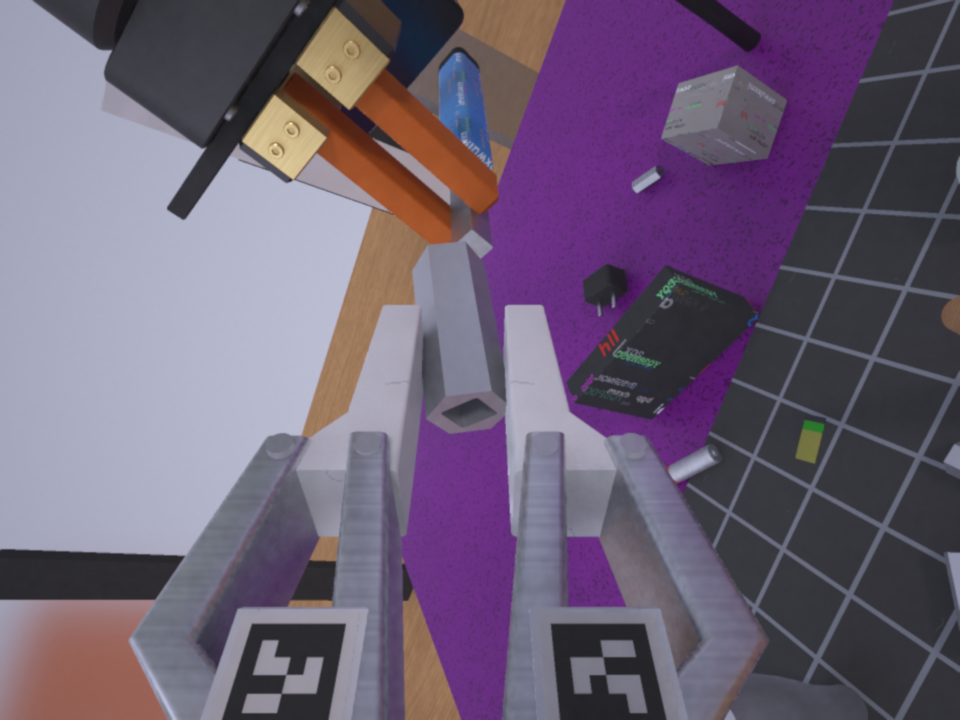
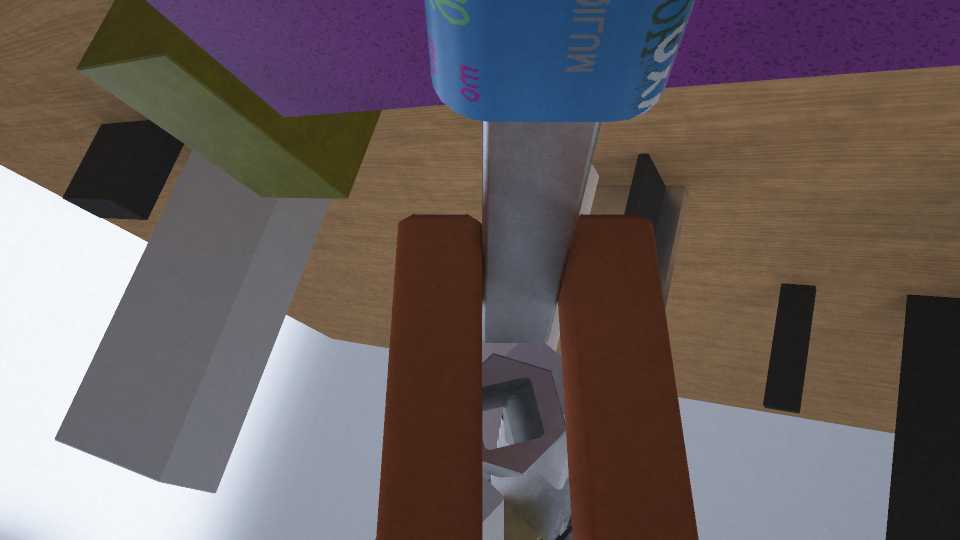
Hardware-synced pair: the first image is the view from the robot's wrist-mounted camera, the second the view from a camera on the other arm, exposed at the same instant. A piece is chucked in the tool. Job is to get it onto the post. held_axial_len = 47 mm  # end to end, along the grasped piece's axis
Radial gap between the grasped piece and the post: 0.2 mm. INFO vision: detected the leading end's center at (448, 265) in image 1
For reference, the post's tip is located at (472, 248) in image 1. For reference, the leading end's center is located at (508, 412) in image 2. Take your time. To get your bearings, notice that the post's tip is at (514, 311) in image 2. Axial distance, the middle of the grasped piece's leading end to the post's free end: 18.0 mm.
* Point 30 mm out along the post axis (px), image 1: (476, 311)
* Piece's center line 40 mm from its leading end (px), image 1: (465, 386)
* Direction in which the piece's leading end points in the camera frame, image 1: [-0.14, -0.81, 0.57]
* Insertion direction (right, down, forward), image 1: [-0.05, -0.72, 0.70]
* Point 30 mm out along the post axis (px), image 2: (507, 377)
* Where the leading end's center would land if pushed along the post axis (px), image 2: (512, 377)
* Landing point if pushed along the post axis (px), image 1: (447, 230)

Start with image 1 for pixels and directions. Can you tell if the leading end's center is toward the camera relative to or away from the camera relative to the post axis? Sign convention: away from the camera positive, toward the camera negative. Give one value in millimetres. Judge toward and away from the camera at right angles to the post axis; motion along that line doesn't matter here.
-7

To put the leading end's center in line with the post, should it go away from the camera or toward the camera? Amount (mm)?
Away, 7 mm

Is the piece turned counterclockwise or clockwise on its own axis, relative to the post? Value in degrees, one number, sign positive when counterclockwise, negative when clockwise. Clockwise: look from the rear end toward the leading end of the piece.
-14

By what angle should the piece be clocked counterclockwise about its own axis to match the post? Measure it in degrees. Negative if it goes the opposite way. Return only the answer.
14

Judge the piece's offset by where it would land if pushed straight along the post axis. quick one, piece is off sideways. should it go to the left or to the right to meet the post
to the right

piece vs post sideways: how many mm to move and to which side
7 mm, right

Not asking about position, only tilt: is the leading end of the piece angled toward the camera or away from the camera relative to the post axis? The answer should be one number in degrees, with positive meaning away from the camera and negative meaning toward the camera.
-9

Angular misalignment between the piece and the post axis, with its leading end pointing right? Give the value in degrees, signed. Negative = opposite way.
-5

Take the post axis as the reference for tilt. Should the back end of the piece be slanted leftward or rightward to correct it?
It should be slanted leftward.
